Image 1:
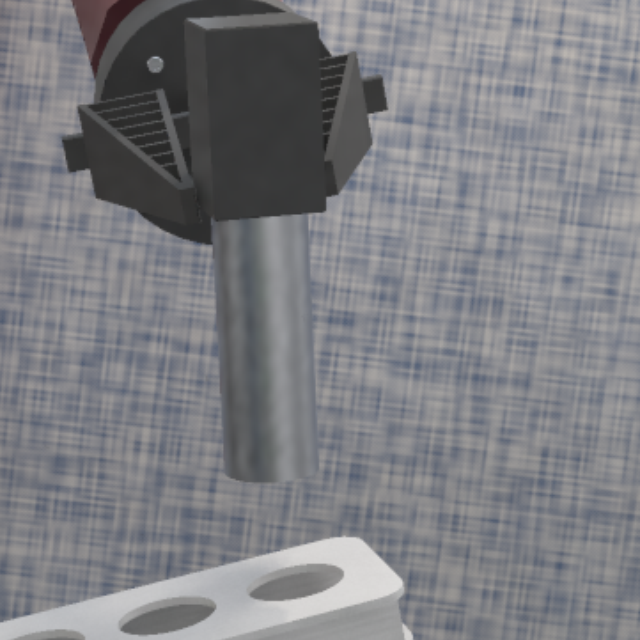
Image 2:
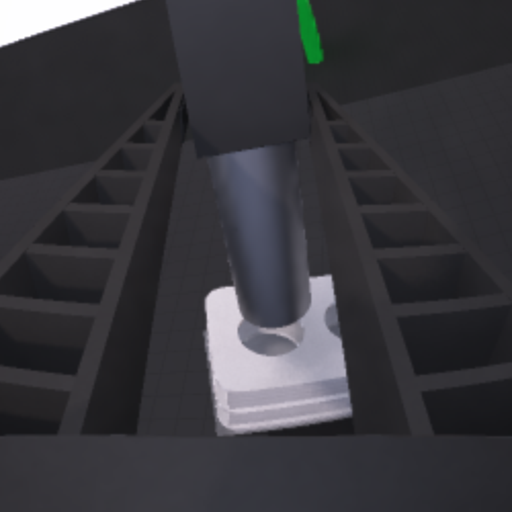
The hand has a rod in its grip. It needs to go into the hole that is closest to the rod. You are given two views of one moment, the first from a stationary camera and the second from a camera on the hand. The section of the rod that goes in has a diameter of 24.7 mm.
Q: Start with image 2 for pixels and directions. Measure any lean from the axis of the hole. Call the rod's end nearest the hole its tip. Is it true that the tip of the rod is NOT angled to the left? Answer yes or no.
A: yes

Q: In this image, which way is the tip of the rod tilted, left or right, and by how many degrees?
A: Right, 8 degrees

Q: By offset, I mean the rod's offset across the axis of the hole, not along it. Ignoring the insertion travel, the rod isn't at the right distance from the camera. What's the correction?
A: Move it farther from the camera.

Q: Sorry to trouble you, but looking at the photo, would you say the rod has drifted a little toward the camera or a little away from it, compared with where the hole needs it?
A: toward

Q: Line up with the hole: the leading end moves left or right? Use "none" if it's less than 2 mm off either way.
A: none
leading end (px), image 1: [271, 469]
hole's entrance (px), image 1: [295, 582]
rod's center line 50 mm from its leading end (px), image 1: [262, 281]
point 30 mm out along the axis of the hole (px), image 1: [274, 472]
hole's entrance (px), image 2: [271, 330]
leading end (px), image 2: [274, 301]
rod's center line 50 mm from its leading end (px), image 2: [256, 181]
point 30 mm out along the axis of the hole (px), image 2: [273, 275]
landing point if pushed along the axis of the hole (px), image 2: [272, 351]
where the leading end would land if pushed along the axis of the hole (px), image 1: [291, 569]
